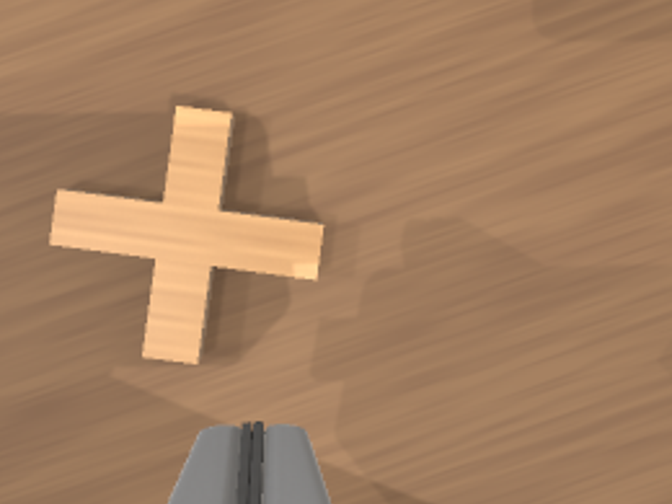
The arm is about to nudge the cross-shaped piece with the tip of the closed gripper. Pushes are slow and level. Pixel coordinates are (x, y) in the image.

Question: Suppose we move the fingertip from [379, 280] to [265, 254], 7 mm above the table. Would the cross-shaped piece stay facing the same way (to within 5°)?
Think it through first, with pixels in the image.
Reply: In the image, it goes mostly left.
The center of mass is at [189, 233].
The push's line passes through the center of mass.
Pushing left, through the center of mass, slides it with almost no turn.
Answer: Yes.
